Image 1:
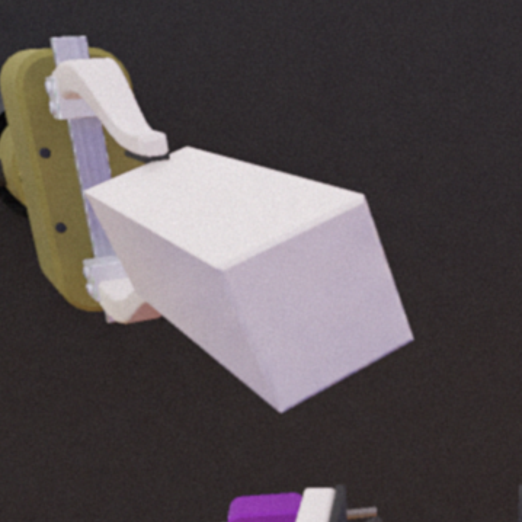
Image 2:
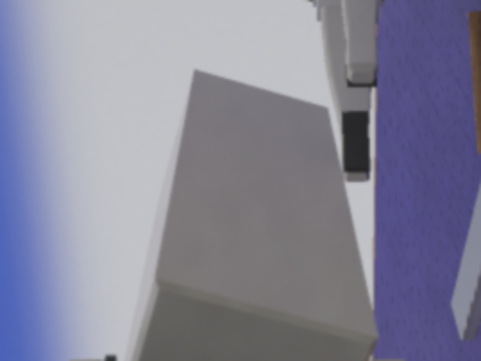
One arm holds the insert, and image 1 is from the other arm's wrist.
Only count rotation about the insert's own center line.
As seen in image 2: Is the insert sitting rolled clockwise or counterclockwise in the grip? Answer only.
Clockwise
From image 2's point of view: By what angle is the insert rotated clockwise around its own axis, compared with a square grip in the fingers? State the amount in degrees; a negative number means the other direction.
+16
